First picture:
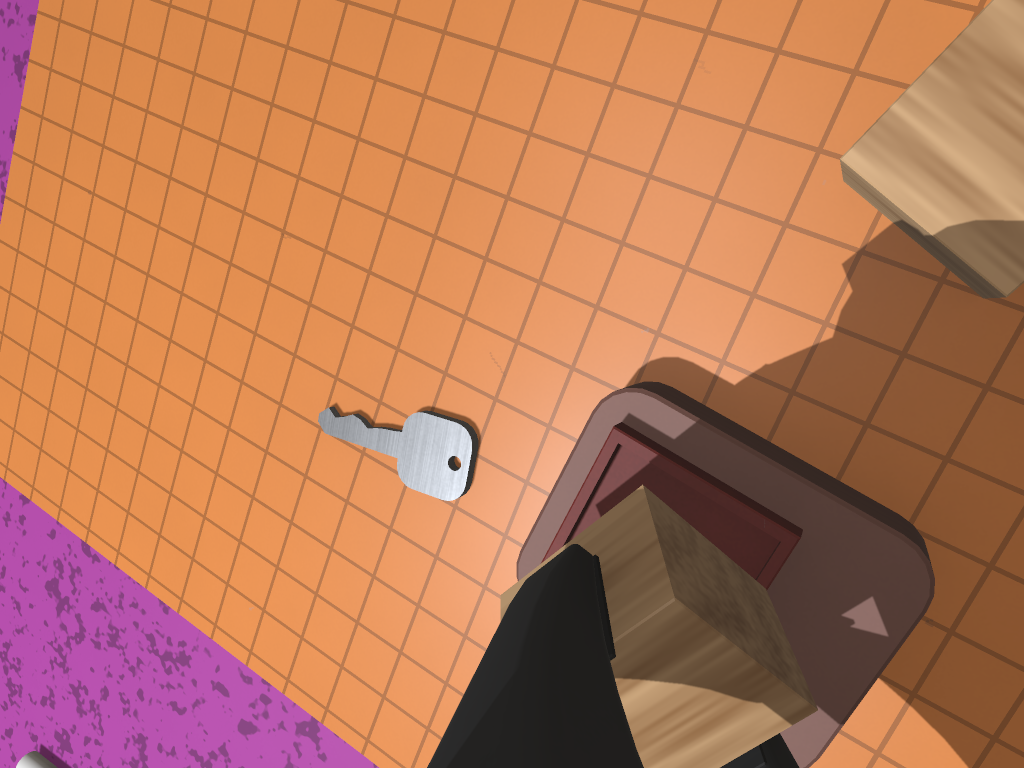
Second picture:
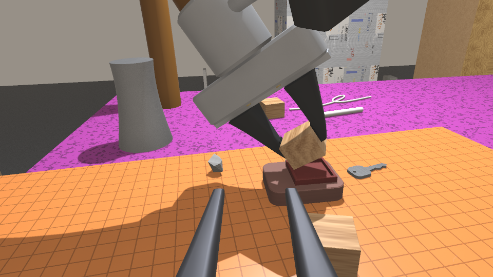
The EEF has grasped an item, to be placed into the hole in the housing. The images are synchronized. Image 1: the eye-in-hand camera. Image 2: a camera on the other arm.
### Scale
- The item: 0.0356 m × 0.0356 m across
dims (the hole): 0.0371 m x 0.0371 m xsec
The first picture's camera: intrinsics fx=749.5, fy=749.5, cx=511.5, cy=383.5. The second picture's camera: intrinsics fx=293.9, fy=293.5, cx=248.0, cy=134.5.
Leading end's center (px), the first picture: (633, 590)
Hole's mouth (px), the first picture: (653, 563)
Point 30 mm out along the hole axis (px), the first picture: (610, 617)
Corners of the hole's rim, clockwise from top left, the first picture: (618, 443), (781, 541), (689, 685), (543, 582)
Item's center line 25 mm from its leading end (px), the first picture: (657, 704)
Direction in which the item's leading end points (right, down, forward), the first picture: [-0.02, -0.49, 0.87]
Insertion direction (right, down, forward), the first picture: [0.42, -0.10, 0.90]
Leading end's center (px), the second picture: (310, 154)
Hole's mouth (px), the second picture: (310, 167)
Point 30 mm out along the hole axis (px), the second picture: (311, 141)
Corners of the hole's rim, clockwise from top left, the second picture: (288, 160), (321, 158), (334, 175), (297, 178)
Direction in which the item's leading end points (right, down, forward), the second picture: [0.58, 0.79, 0.22]
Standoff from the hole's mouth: 16.1 mm
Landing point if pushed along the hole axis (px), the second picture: (309, 167)
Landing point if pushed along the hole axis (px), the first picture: (654, 564)
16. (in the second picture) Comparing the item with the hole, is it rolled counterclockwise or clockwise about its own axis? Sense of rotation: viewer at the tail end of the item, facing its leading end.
Clockwise
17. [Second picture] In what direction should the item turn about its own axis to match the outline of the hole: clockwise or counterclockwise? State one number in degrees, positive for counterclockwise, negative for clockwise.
22
